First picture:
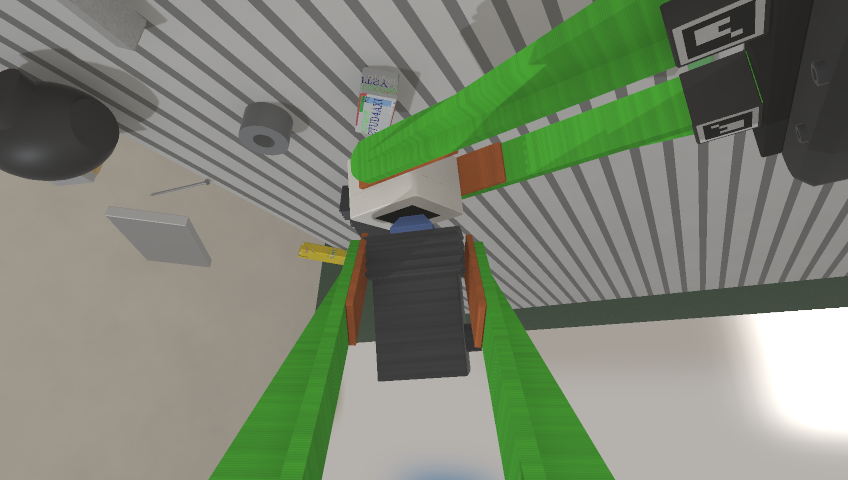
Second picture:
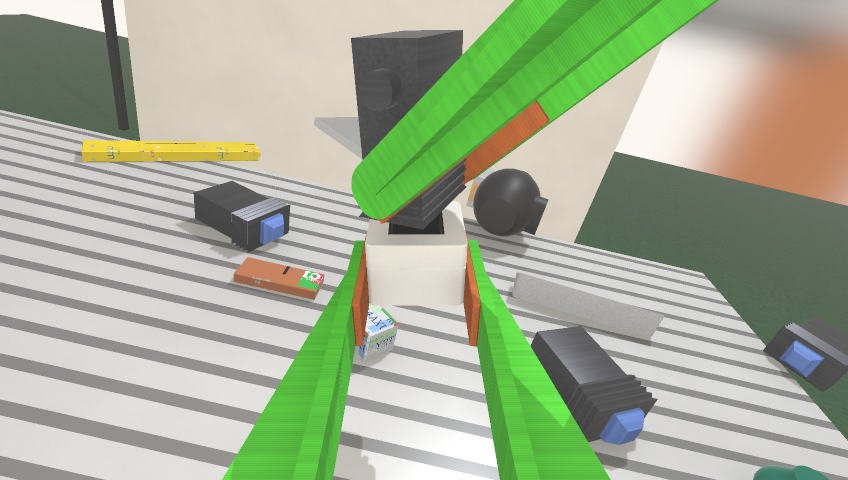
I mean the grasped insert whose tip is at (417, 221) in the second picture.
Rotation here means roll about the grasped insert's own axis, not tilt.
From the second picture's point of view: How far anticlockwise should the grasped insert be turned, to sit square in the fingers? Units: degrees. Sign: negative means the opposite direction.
-10
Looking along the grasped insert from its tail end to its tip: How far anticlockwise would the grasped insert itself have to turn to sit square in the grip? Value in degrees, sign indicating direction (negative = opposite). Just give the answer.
-10
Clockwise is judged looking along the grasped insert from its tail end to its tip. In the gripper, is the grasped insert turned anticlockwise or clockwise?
anticlockwise
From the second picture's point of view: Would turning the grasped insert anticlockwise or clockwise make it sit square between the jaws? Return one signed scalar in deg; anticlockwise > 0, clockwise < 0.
-10
